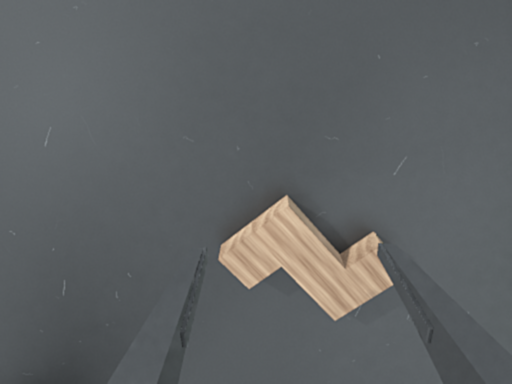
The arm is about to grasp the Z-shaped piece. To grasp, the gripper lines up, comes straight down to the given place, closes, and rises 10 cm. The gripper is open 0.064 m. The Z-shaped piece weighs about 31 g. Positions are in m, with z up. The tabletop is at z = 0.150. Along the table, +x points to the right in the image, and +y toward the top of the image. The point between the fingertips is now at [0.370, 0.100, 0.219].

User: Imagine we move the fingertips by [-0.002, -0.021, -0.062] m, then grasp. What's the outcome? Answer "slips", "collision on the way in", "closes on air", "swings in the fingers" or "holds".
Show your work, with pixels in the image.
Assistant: Open fingertips: [221, 225] and [335, 222]
Their height above the table: 0.007 m
Way in: clear.
The fingers overlap it by 0.008 m from their tips.
They meet a corner or a slope.
That's too steep for friction to hold.
Answer: slips

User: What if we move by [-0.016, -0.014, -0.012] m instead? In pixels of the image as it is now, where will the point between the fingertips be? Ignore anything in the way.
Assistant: [251, 264]

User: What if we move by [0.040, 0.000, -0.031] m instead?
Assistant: [373, 215]

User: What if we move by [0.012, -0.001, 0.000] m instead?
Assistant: [324, 253]

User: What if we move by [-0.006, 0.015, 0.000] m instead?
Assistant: [278, 216]

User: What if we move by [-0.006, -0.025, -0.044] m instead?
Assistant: [272, 247]

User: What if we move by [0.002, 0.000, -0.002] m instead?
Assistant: [296, 248]

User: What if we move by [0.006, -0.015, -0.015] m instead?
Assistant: [302, 262]
